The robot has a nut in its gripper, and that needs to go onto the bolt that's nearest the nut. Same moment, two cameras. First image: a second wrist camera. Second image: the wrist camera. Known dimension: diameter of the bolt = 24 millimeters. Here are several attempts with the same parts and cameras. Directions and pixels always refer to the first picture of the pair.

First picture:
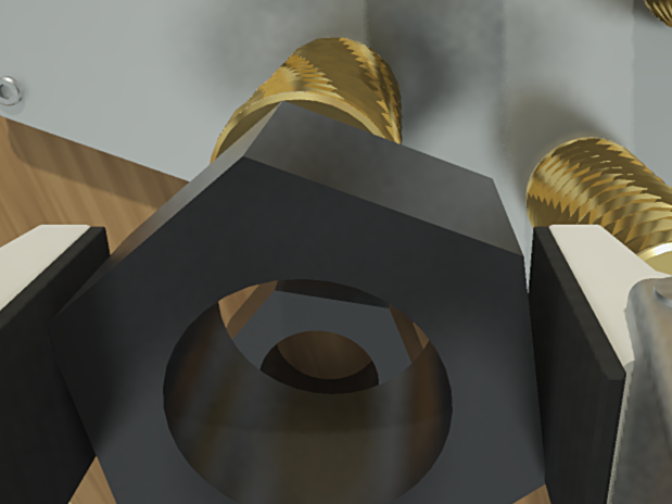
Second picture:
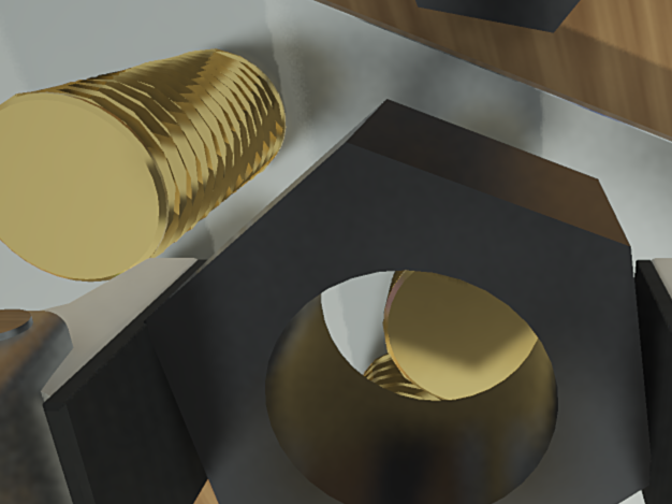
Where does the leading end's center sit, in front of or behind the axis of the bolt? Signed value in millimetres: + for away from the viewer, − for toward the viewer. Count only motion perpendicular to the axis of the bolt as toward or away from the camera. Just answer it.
+7

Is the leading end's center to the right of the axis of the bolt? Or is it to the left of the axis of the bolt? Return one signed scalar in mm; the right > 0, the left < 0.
+6

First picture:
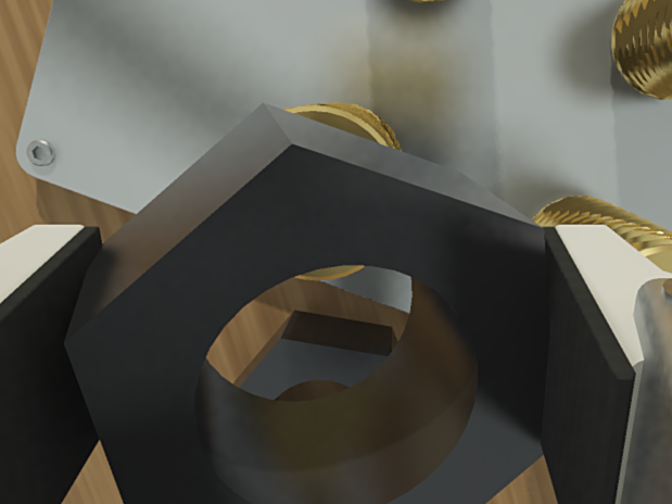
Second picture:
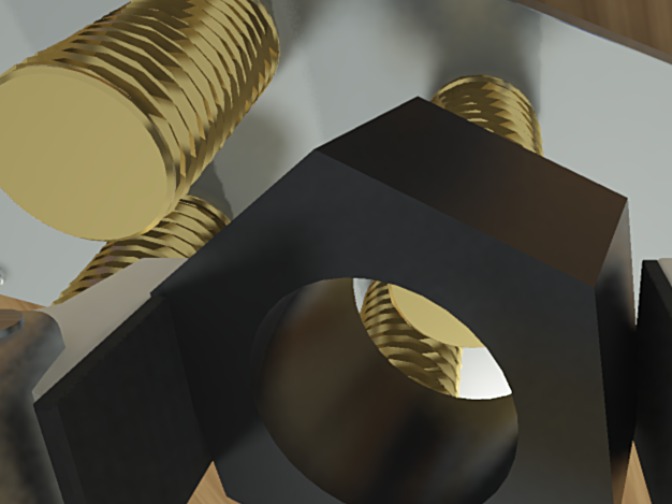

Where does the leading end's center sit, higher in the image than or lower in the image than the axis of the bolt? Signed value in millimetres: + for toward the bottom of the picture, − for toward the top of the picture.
+10

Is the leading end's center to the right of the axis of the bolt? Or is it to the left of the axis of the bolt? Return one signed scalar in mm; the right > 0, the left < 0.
+1

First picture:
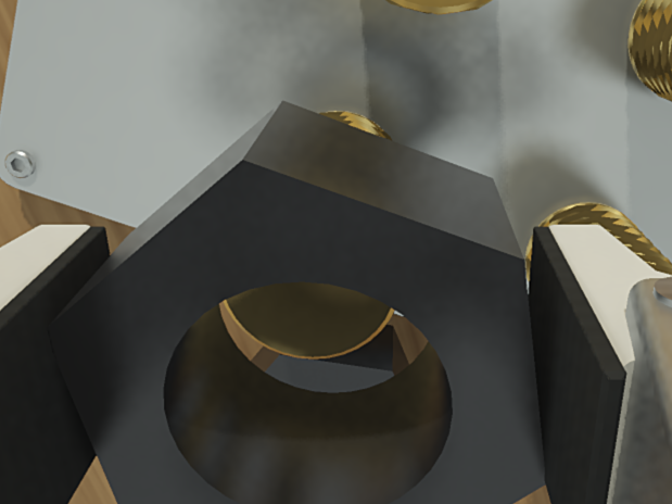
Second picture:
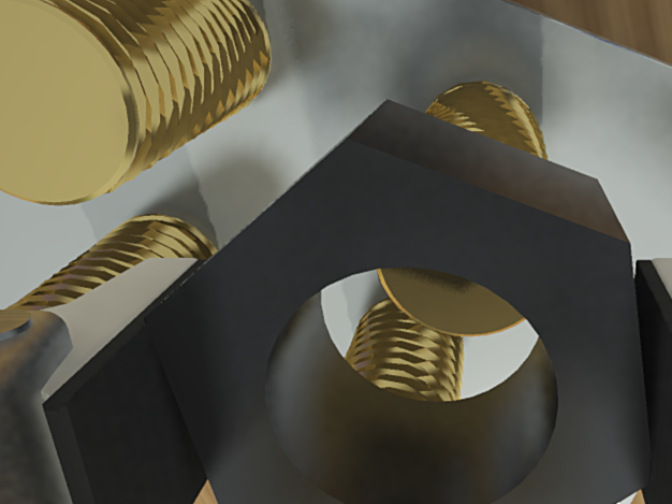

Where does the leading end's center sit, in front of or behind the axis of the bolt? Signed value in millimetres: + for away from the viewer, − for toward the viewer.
-3

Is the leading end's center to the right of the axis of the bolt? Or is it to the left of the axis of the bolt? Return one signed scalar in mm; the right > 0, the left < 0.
+3

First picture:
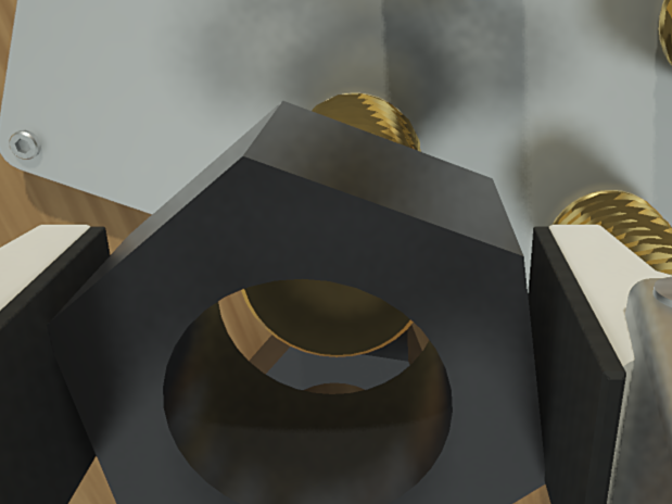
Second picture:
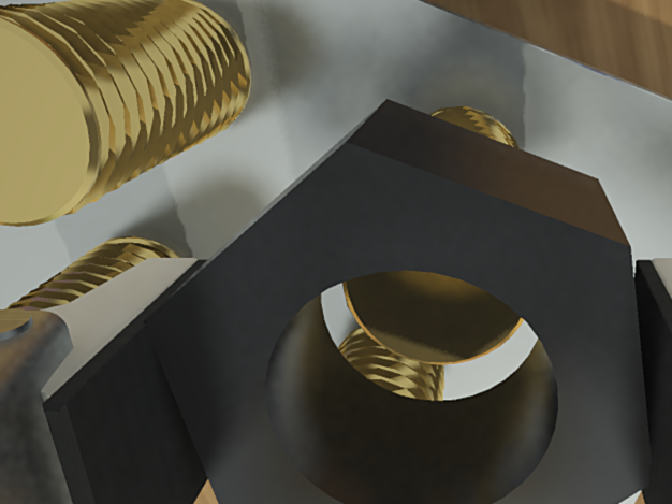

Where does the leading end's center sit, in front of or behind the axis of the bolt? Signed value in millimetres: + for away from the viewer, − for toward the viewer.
0

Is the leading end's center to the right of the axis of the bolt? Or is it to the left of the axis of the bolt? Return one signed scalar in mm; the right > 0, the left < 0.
0

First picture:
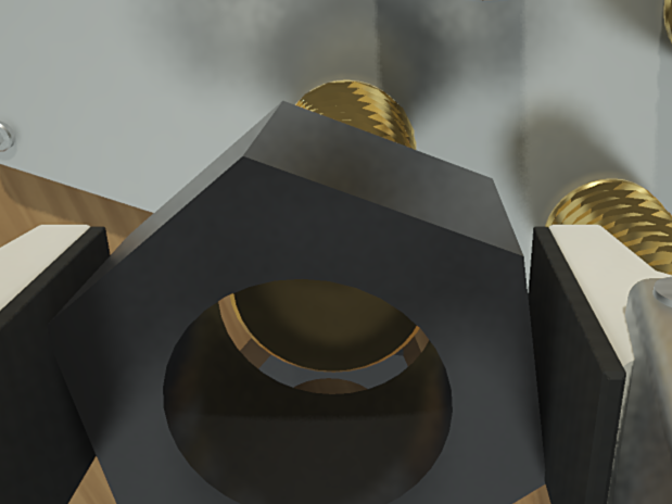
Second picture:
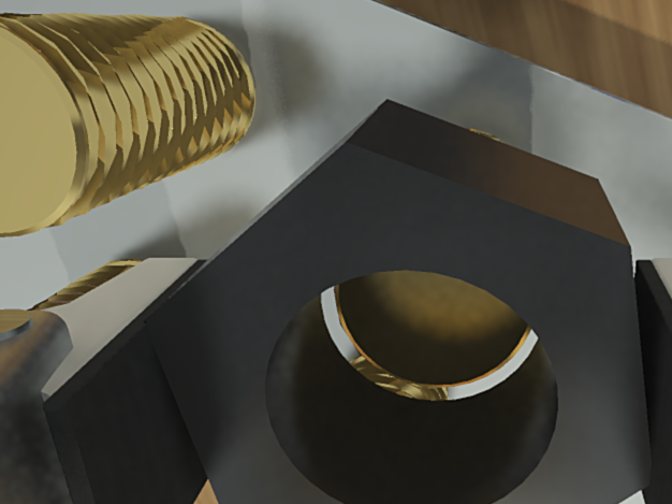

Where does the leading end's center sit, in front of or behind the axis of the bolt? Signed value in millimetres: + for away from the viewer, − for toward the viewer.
0

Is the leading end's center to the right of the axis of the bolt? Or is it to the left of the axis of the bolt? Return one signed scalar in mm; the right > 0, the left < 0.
0
